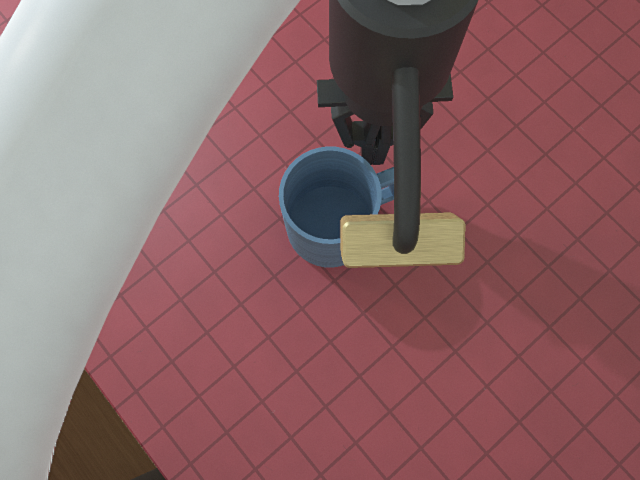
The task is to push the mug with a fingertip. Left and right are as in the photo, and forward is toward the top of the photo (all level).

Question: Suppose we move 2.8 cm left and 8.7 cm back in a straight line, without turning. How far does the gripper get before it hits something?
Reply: About 0.6 cm
